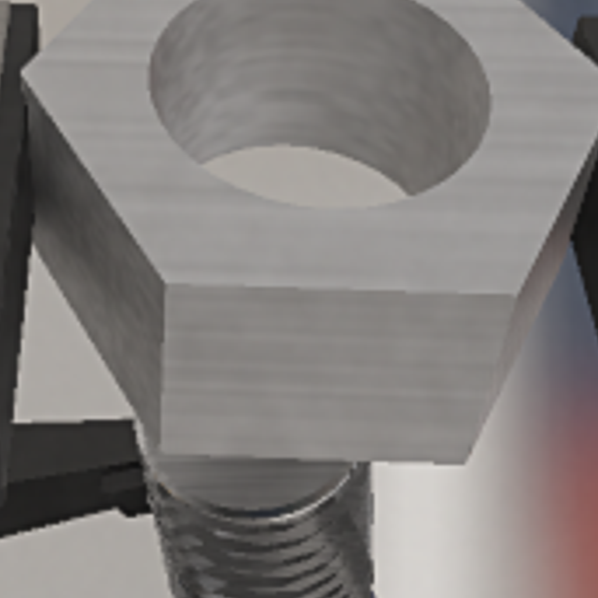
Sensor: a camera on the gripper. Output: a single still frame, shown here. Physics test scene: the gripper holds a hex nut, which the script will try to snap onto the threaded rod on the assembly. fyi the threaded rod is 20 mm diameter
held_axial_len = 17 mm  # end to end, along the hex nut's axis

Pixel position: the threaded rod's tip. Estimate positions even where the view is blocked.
[249, 404]
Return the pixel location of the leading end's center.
[294, 254]
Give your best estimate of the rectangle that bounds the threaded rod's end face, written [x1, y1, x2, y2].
[140, 310, 361, 509]
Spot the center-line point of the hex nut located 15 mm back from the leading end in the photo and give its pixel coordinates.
[314, 102]
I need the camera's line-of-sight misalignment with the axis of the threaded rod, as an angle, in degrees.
30.3°
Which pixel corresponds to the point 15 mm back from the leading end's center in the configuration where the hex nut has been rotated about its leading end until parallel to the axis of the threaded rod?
[284, 111]
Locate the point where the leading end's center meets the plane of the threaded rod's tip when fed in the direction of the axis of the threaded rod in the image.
[305, 414]
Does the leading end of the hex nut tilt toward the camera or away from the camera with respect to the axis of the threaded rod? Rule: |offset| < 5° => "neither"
neither
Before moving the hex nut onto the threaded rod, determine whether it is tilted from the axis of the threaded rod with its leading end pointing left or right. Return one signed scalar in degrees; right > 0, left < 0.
-7.5
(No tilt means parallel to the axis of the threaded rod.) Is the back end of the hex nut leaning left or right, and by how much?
Right, 7.5°
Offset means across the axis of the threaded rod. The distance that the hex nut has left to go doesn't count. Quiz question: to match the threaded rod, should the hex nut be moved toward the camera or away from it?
Away from it
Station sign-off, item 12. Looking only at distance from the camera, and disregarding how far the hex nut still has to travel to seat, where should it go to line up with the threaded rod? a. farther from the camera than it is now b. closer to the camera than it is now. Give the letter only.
a
